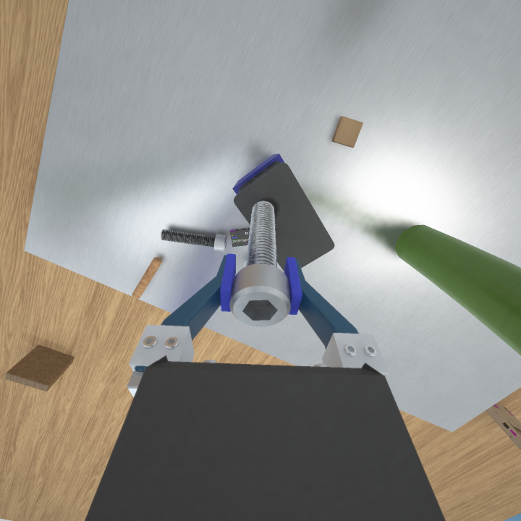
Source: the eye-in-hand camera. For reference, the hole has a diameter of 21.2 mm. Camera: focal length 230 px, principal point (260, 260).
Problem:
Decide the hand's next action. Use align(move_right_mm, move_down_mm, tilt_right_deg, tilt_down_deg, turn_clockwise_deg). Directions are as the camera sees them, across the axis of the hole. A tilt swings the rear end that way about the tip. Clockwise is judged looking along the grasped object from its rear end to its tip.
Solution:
align(5.2, 5.8, 2, -14, 0)

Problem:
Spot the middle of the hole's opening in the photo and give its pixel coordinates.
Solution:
(267, 209)

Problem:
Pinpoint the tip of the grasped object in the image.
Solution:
(263, 211)

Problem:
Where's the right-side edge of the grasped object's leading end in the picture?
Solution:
(273, 211)

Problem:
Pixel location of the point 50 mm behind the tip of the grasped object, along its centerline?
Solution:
(262, 243)

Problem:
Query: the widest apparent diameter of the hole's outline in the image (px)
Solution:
21 px

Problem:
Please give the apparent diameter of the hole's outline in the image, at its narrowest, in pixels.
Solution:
21 px

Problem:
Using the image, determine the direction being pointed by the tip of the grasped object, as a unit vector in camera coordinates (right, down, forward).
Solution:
[0.02, -0.62, 0.78]

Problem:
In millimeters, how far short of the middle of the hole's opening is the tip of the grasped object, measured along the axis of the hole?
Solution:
Unclear when looking along the axis: probably 24 to 49 mm. A side view would settle it.

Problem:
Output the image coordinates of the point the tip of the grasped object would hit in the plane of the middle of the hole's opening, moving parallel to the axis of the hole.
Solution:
(262, 204)

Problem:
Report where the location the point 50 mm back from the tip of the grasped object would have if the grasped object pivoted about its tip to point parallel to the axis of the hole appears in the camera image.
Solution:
(265, 227)
